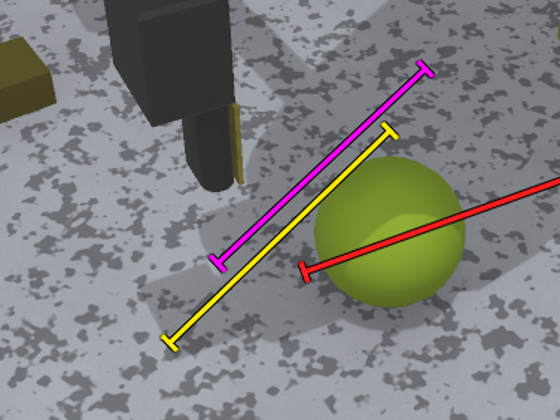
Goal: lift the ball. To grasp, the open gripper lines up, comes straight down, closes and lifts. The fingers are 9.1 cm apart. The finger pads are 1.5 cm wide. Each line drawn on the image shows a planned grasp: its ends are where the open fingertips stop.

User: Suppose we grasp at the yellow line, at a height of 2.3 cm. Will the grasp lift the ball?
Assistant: No
